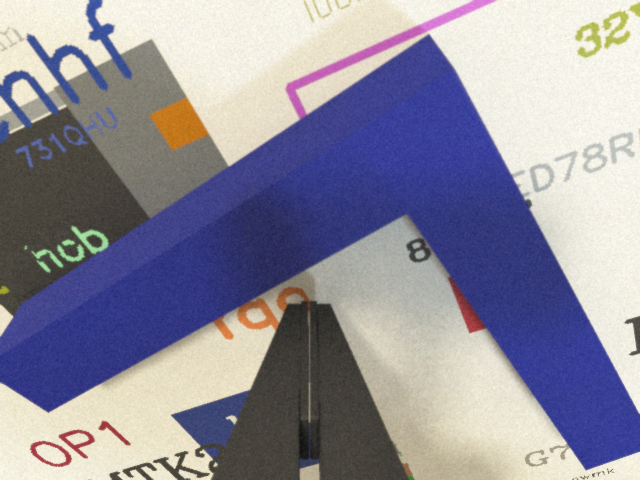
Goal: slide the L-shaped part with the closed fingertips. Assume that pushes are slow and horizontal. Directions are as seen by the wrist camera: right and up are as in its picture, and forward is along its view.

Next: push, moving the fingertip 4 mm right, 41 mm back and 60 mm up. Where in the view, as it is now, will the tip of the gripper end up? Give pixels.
(328, 27)

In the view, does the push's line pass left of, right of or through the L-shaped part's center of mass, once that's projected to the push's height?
Left of it

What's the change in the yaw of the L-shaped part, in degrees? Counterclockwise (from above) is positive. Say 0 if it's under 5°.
-30
